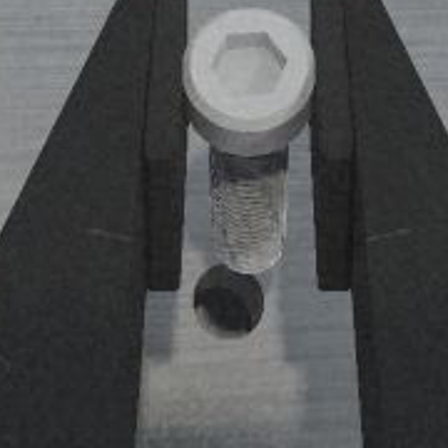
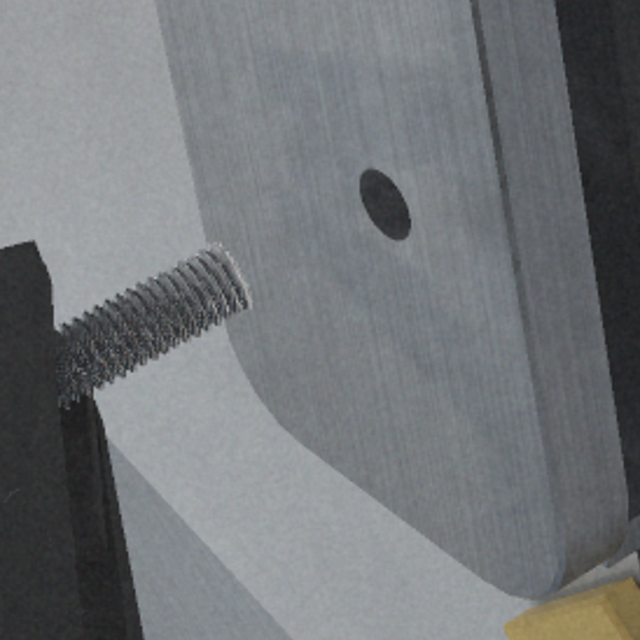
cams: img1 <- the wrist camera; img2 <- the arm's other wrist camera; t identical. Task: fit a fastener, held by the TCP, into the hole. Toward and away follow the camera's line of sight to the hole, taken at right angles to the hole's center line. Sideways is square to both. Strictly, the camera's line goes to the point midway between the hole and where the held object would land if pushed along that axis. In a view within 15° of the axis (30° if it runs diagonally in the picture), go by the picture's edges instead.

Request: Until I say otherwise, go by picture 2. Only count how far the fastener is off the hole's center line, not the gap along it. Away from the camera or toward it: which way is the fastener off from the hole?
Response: away
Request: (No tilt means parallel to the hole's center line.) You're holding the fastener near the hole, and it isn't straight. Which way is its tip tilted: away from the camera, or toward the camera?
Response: toward
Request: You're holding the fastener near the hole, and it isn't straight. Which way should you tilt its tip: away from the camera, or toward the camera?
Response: away
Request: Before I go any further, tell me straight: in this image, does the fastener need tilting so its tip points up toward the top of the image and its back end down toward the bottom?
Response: No
